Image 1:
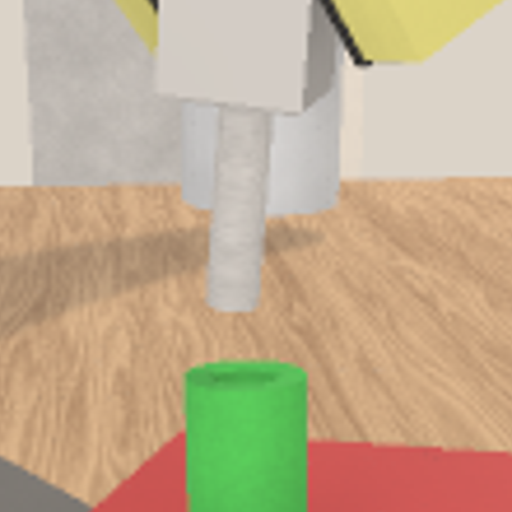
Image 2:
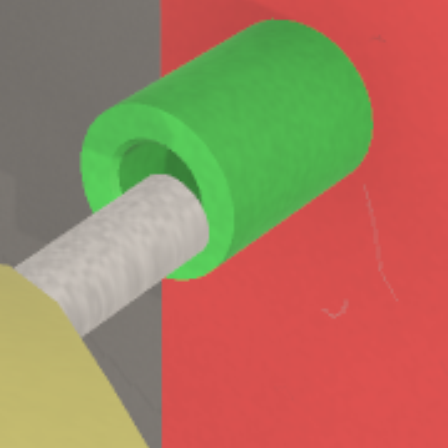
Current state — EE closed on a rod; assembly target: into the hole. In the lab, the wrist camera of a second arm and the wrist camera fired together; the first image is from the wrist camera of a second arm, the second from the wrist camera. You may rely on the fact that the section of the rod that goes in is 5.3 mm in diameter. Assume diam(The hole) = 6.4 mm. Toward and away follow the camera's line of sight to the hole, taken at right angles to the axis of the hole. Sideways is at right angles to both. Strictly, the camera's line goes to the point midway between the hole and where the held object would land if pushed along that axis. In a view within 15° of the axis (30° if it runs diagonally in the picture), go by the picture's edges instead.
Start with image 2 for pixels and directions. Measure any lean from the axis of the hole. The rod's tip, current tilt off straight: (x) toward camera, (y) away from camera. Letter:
x
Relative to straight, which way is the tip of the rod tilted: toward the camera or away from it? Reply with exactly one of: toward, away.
toward
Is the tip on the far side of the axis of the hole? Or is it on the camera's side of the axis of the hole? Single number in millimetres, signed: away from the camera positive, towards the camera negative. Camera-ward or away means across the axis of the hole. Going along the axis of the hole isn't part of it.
-6.0
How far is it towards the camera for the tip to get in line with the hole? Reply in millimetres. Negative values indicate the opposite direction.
-6.0
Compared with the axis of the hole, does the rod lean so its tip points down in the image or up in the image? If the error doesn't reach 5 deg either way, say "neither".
neither
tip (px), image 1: (232, 303)
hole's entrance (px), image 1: (245, 374)
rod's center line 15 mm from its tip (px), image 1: (242, 155)
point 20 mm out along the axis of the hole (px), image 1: (242, 166)
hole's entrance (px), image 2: (155, 191)
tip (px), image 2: (174, 214)
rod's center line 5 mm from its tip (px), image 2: (118, 253)
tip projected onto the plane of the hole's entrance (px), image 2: (229, 177)
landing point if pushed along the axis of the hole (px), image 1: (233, 359)
